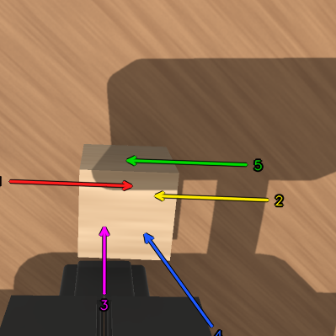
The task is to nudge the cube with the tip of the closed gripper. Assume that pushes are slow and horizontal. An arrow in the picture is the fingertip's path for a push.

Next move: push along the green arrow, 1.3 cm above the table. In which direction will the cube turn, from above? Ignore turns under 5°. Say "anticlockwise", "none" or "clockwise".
anticlockwise
